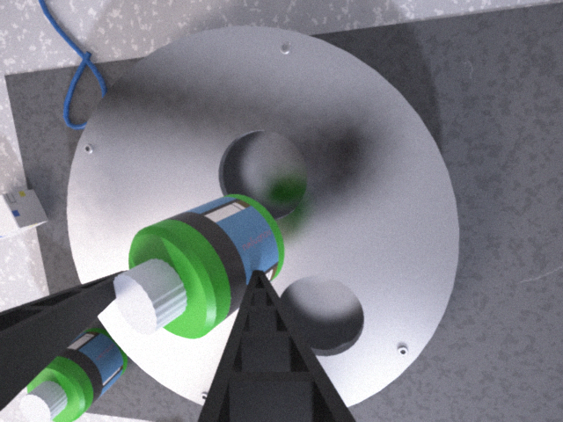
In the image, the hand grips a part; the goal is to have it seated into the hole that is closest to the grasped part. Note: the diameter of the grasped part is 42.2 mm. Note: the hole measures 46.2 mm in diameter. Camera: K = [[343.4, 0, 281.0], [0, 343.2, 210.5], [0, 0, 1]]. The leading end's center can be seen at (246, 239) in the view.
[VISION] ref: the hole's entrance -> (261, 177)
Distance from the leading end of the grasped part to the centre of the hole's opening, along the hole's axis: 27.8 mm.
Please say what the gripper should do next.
Swing the part's back end 20° to the right and 7° toward the top of the picture, pivoting on its leading end. Shift the part 24 mm toward the top of the picture. Then push it straight in.
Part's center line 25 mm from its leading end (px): (206, 263)
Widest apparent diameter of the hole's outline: 92 px
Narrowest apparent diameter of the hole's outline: 88 px
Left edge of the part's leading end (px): (213, 231)
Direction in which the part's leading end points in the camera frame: [0.53, -0.29, 0.80]
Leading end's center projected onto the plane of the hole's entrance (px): (262, 224)
